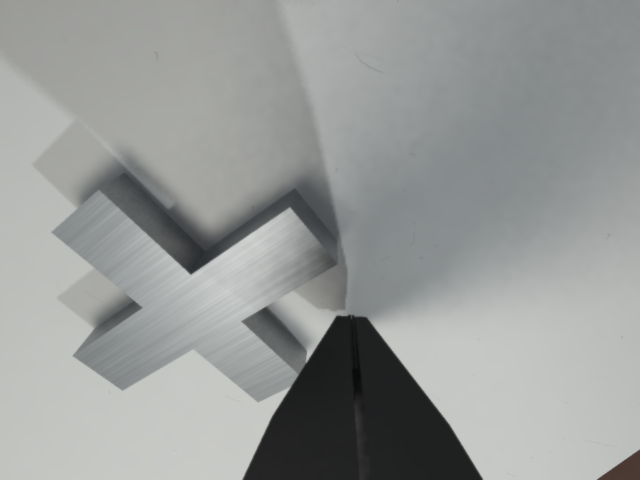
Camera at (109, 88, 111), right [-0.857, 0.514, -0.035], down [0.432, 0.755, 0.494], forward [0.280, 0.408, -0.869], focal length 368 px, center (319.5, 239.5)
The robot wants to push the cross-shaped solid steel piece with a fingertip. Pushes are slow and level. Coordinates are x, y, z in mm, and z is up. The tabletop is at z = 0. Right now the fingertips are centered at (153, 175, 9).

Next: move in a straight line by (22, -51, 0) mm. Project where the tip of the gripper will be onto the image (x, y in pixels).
(216, 255)

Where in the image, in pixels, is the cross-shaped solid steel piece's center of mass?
(199, 300)

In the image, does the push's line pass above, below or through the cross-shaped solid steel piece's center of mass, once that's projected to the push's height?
Above it

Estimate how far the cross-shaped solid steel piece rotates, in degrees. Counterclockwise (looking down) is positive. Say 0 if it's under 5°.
32
